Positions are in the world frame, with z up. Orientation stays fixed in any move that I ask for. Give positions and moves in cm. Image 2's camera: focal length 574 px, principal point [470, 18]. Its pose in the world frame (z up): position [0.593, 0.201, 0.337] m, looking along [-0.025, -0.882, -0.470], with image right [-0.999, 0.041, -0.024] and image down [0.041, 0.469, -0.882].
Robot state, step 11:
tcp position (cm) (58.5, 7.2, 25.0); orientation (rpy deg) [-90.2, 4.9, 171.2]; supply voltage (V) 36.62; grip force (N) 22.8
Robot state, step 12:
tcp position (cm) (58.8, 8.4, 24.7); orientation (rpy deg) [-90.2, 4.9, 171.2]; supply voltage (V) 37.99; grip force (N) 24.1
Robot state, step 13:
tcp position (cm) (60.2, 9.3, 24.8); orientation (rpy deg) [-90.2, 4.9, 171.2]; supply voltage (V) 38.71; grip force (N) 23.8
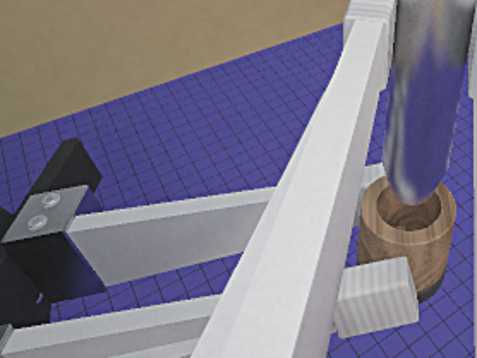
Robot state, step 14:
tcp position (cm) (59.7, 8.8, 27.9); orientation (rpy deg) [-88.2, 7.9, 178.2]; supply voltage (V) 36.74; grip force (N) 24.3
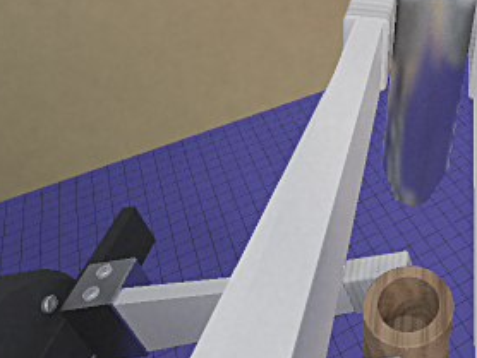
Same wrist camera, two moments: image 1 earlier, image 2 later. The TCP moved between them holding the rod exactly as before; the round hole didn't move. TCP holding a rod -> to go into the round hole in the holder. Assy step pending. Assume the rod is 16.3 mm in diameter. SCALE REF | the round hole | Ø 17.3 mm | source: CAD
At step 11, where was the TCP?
(58.5, 7.2, 25.0)
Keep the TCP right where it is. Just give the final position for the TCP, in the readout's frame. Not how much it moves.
(59.7, 8.8, 27.9)
